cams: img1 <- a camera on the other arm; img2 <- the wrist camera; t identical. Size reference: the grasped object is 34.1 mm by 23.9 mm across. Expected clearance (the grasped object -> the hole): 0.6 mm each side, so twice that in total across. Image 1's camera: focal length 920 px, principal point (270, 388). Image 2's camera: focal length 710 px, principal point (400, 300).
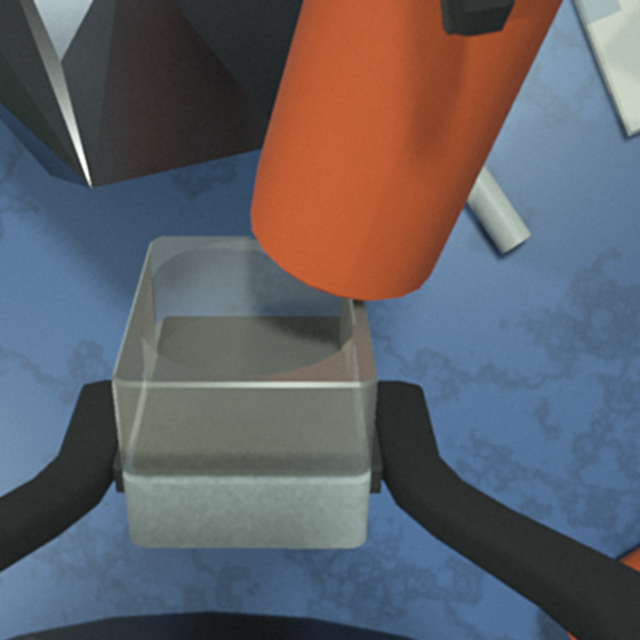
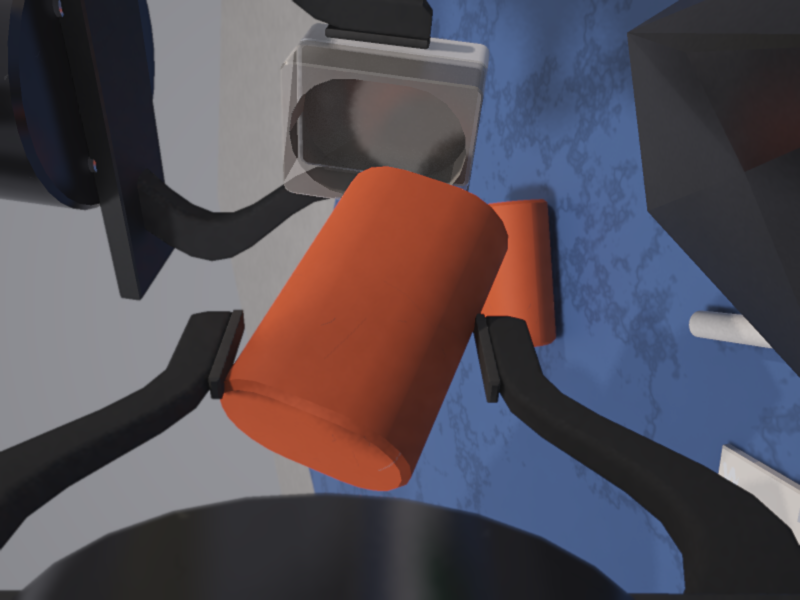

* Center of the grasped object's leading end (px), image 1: (341, 218)
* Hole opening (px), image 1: (249, 298)
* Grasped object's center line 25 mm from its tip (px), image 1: (408, 38)
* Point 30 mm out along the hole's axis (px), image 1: (244, 41)
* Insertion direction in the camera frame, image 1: [0.00, 0.84, 0.54]
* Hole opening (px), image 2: (376, 144)
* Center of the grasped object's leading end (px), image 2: (428, 217)
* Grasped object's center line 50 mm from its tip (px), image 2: (317, 426)
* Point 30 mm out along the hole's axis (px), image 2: (344, 226)
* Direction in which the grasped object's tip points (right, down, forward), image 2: [0.38, -0.74, 0.56]
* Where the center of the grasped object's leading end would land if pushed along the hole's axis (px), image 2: (431, 204)
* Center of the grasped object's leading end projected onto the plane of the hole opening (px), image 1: (339, 256)
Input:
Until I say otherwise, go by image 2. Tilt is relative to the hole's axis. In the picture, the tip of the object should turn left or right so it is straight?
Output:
left
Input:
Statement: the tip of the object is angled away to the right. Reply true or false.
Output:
true
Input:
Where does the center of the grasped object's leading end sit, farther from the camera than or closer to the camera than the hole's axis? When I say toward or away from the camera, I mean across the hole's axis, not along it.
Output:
Farther
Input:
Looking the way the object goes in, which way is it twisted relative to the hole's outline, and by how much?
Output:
Clockwise, 2°
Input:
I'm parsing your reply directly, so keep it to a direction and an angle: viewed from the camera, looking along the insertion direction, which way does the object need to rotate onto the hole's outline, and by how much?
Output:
counterclockwise 2°
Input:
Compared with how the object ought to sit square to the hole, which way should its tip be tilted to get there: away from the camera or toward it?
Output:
Away from the camera
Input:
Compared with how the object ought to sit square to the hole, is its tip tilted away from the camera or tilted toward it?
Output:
Toward it
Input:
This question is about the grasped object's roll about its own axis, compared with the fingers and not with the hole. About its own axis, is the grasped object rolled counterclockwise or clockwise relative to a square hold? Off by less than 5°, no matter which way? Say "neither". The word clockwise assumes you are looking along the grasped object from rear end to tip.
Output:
neither
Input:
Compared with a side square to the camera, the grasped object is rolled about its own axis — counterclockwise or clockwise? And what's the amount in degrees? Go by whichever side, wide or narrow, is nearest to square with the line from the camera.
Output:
Counterclockwise, 14°
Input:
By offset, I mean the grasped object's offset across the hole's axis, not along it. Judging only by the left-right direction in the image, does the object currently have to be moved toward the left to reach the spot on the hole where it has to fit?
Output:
Yes
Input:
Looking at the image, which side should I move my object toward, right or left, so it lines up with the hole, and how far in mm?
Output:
Left, 14 mm
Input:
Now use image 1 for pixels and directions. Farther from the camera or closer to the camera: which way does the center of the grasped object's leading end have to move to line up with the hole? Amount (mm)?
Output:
Closer, 12 mm
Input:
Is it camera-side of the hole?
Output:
No.
